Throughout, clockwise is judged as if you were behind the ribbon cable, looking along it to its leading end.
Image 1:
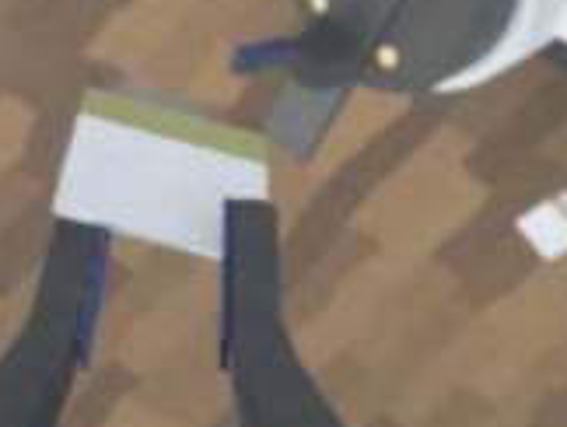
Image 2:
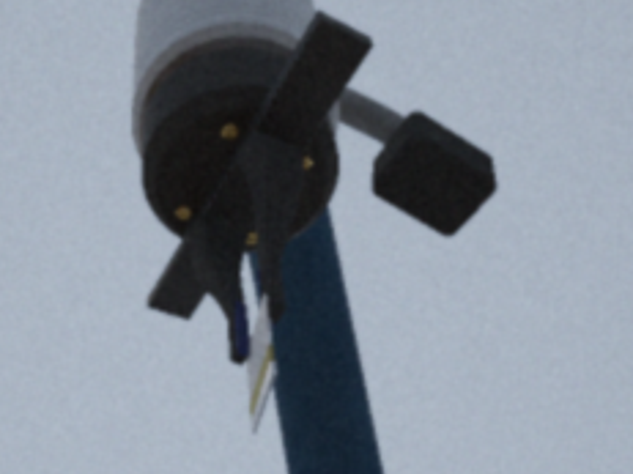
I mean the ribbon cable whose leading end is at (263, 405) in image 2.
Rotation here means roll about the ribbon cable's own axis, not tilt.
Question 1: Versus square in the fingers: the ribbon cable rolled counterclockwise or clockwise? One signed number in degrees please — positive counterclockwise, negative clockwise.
-18
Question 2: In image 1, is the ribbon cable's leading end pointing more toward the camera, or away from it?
Away
